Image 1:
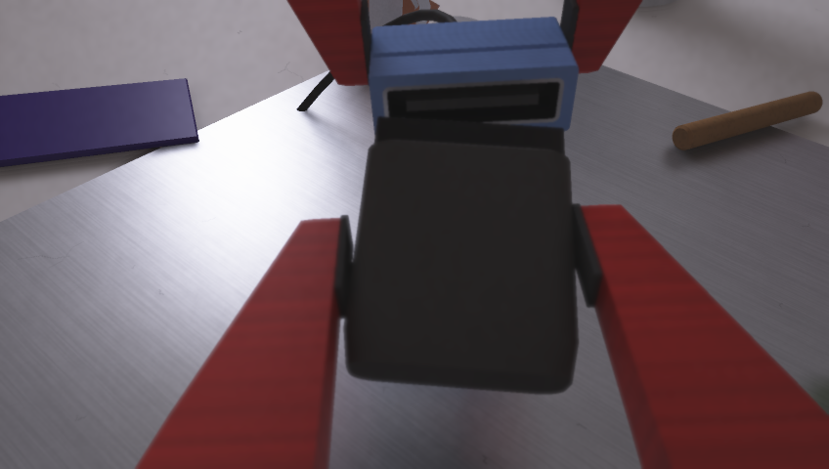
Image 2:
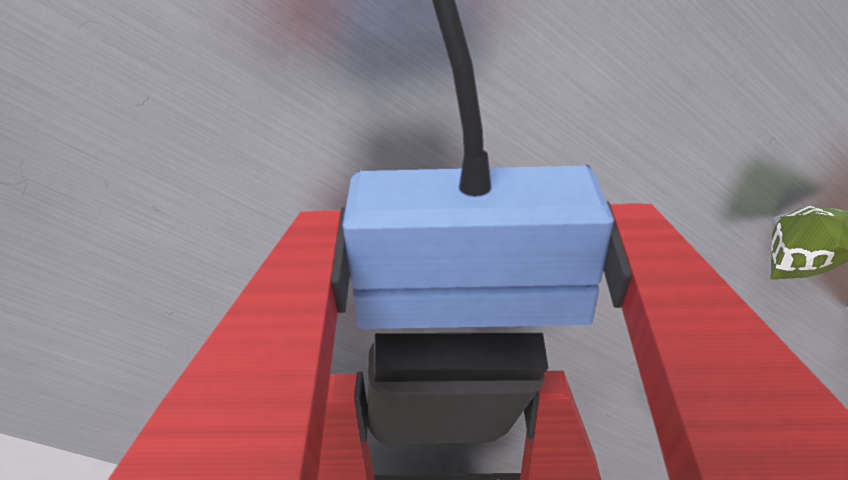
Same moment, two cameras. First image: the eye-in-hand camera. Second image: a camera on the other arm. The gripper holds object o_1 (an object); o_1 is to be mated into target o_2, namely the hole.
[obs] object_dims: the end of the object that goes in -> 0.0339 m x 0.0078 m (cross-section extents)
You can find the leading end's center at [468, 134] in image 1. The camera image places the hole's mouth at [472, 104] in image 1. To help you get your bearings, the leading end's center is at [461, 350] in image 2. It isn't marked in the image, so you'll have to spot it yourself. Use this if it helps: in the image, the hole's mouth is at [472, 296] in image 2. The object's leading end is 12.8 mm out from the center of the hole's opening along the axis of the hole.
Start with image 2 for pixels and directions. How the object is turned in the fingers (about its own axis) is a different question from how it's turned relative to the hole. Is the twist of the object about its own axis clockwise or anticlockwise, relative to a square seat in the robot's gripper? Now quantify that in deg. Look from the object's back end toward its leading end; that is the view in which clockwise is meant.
Clockwise, 2°

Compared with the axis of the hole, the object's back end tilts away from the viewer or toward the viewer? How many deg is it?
Away, 18°

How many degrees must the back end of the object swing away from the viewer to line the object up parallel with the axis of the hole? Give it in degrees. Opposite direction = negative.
-18

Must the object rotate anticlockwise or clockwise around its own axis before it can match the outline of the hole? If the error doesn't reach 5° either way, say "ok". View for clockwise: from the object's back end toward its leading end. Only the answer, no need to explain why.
ok

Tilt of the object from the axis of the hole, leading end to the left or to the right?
Right

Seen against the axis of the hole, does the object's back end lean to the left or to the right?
Left
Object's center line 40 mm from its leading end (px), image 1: [458, 340]
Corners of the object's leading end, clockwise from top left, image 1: [377, 115], [564, 126], [555, 152], [379, 140]
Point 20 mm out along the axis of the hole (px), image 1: [482, 164]
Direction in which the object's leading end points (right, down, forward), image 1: [0.08, -0.89, 0.45]
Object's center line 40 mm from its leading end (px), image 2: [439, 412]
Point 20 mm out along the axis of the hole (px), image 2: [470, 367]
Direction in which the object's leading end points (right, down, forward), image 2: [0.08, -0.54, -0.84]
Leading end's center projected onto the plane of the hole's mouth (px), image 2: [461, 303]
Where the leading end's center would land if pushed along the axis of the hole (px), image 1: [463, 97]

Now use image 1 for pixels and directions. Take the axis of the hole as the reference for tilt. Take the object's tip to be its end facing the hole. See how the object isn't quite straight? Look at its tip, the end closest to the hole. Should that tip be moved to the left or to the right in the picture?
Left

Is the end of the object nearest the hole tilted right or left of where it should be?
right
